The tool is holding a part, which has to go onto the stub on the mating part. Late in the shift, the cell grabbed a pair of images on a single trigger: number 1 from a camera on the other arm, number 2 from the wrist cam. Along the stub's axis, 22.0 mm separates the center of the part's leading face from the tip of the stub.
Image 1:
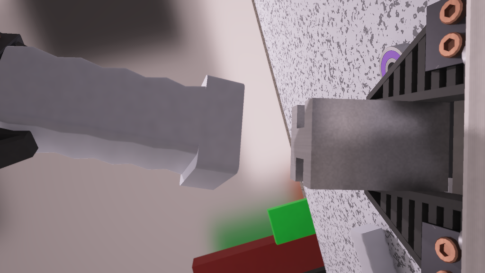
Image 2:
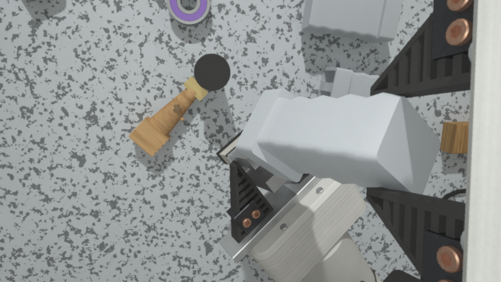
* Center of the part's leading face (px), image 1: [227, 140]
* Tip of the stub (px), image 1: [299, 143]
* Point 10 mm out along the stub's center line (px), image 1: [268, 142]
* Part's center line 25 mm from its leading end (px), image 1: [158, 127]
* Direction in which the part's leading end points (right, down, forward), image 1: [0.94, 0.18, 0.28]
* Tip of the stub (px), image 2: [276, 161]
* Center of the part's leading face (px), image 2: [272, 134]
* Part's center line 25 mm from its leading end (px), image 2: [309, 138]
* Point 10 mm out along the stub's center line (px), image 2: [284, 162]
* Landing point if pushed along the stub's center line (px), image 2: [256, 135]
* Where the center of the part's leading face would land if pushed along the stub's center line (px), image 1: [287, 141]

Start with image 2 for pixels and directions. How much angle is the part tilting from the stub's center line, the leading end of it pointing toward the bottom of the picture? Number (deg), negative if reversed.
-3

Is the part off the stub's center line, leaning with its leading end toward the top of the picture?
Yes

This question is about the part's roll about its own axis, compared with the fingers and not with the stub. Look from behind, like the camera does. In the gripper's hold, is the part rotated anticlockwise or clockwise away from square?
It's rotated clockwise by 28 degrees.

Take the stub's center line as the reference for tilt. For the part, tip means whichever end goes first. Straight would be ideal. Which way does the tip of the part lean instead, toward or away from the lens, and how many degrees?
Toward the lens, 15°

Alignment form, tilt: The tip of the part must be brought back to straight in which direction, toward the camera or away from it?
The tip must be brought back 15° away from the camera.

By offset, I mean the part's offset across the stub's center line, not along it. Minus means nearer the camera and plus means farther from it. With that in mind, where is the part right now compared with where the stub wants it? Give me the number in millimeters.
-13 mm

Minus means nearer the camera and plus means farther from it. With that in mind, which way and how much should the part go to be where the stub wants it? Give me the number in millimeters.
+13 mm

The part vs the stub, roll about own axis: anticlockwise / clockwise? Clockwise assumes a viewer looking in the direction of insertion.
Anticlockwise

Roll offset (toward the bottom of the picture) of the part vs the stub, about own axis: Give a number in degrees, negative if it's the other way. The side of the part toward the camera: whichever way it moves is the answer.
20

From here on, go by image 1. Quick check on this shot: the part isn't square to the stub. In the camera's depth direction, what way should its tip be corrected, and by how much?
Toward the camera, 13°

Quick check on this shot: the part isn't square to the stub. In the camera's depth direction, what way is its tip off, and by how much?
Away from the camera, 13°
